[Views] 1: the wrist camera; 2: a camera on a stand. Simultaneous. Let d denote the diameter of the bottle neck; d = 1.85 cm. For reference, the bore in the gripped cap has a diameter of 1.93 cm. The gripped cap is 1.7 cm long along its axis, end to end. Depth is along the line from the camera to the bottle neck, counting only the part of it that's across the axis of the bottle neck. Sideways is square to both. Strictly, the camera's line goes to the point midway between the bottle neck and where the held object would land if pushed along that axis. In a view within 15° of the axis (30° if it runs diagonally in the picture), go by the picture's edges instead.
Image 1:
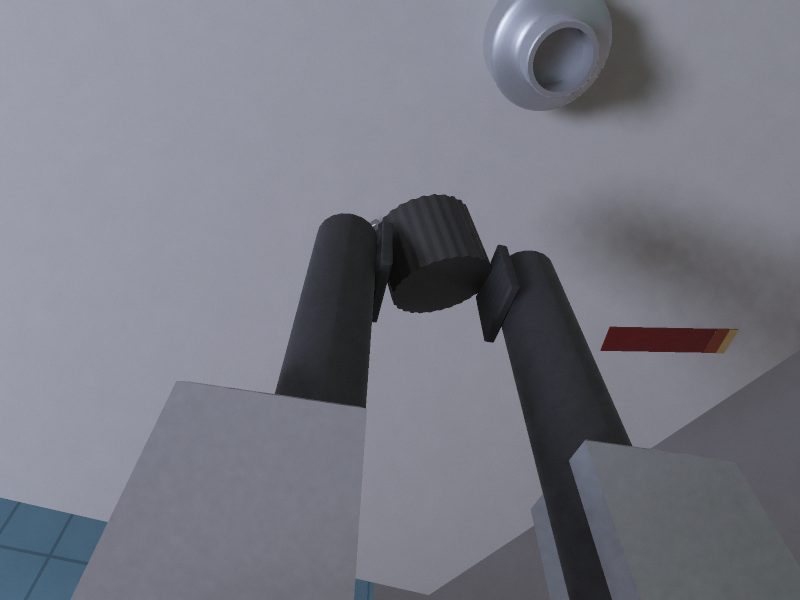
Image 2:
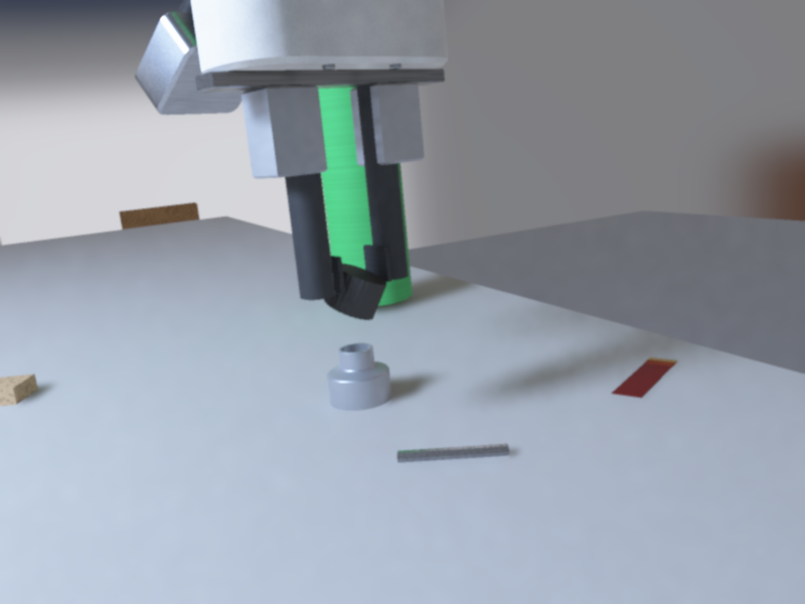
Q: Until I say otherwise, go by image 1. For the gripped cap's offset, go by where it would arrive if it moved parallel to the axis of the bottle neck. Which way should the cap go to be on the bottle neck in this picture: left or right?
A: right
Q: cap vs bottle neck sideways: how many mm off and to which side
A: 46.4 mm, left
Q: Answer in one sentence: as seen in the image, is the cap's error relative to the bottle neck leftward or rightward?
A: Its error is leftward.
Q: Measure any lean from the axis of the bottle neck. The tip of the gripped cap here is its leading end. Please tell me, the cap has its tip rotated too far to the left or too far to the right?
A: Too far to the left.
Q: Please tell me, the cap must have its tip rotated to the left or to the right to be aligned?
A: To the right.
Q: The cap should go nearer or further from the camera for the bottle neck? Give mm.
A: Nearer, 9.5 mm.
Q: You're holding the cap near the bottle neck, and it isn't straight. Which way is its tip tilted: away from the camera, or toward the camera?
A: toward
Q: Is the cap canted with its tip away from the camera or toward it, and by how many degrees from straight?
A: Tip toward the camera, 27°
